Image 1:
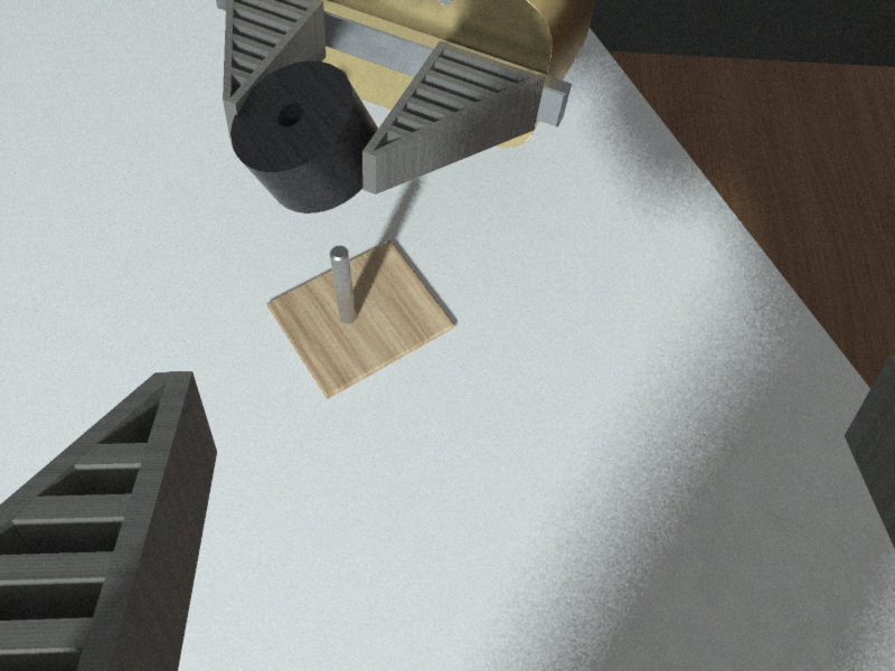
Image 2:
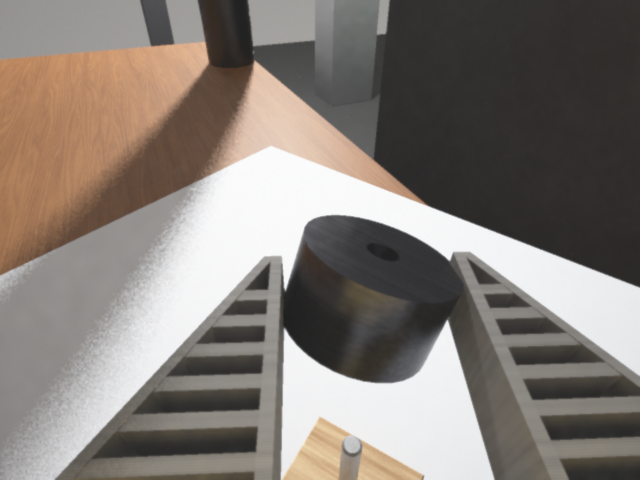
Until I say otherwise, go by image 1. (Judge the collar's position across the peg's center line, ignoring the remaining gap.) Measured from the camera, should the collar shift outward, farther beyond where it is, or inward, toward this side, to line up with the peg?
Outward
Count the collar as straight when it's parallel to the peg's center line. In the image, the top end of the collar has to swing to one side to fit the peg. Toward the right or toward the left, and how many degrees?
Toward the right, 20.4°
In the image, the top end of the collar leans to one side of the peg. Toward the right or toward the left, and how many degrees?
Toward the left, 20.4°
